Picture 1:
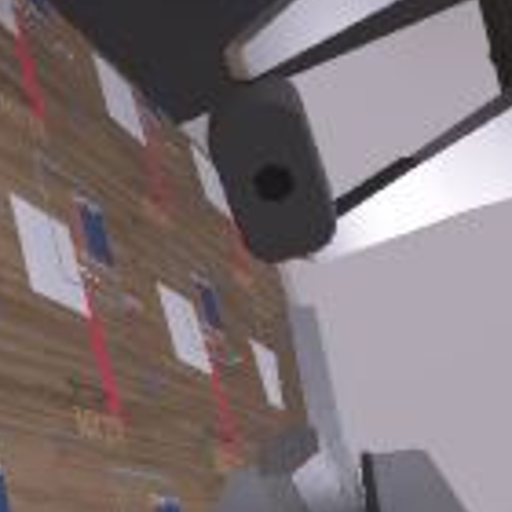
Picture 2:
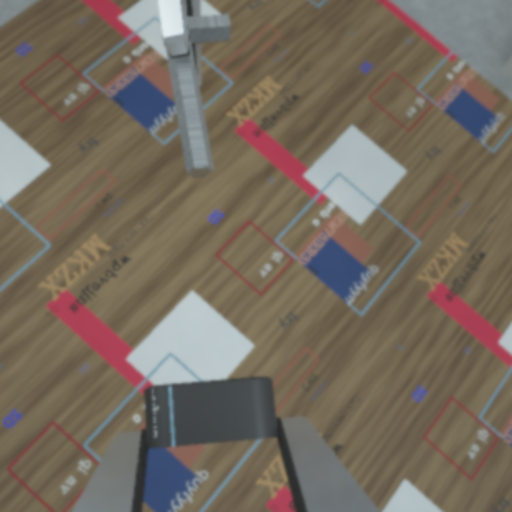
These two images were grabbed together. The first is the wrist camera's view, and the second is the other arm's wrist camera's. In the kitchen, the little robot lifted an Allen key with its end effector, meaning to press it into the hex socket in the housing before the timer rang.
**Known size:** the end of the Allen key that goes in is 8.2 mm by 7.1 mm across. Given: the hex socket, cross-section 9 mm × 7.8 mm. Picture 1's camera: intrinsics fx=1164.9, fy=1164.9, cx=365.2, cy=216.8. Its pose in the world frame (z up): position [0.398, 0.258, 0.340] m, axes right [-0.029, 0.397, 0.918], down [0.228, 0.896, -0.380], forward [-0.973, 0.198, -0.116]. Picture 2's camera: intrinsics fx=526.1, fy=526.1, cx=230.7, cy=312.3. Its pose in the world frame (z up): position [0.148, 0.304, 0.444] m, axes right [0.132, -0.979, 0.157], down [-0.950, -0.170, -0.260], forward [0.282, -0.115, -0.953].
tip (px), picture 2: [200, 172]
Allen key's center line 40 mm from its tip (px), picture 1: [332, 505]
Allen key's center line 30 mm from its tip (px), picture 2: [185, 82]
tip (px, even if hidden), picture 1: [296, 323]
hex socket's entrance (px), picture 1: [274, 183]
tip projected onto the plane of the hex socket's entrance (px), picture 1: [282, 169]
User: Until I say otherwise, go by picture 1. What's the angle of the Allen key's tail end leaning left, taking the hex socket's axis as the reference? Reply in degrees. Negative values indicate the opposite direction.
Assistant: -3
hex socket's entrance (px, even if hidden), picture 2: [209, 383]
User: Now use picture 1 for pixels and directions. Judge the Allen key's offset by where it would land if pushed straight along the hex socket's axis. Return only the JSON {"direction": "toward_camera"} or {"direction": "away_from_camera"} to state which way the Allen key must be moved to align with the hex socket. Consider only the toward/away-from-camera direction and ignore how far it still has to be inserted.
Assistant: {"direction": "away_from_camera"}
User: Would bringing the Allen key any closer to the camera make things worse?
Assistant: Yes
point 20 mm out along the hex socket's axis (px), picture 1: [277, 225]
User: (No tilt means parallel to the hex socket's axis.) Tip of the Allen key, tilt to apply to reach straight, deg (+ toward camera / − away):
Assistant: -4°
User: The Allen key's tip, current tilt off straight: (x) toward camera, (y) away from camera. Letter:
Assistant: x
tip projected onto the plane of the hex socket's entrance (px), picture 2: [217, 381]
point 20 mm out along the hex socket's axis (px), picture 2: [203, 313]
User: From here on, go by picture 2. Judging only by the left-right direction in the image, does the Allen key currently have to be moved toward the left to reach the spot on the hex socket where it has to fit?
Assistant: Yes
